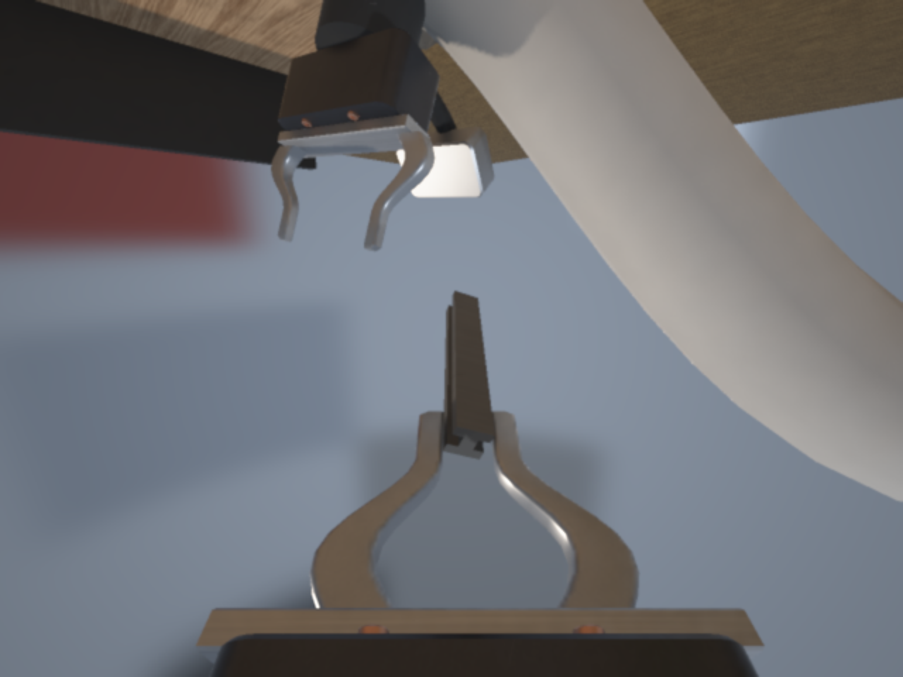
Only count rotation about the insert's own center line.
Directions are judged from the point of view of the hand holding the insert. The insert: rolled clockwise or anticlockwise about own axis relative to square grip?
clockwise

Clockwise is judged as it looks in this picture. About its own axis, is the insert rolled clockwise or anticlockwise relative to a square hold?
clockwise

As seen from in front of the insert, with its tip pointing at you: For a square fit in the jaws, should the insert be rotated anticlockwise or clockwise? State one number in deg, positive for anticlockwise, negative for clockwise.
-20
